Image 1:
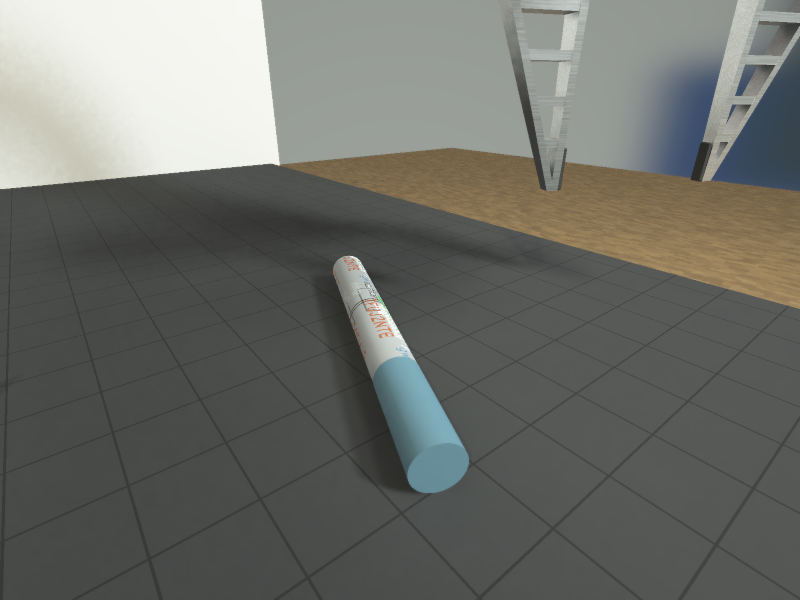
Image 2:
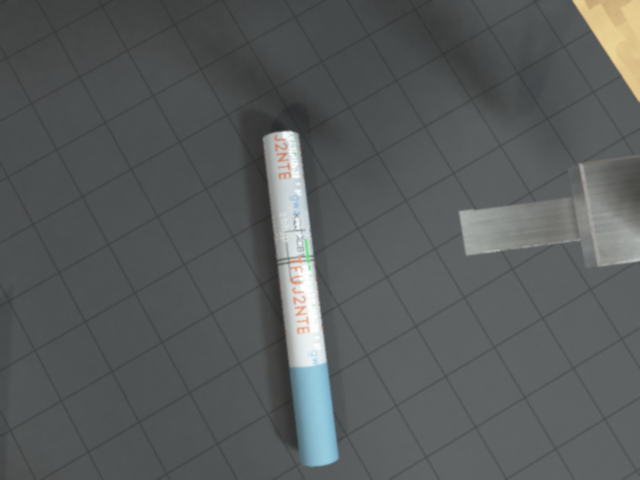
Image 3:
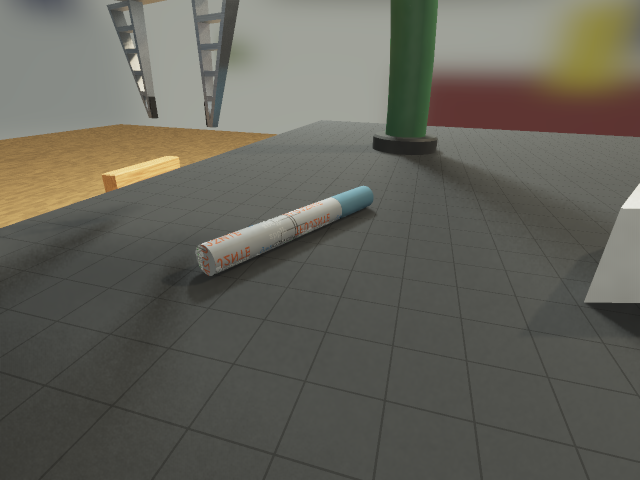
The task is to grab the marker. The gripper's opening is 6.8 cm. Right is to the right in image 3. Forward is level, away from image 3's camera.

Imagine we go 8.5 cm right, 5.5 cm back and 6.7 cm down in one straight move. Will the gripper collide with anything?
Yes
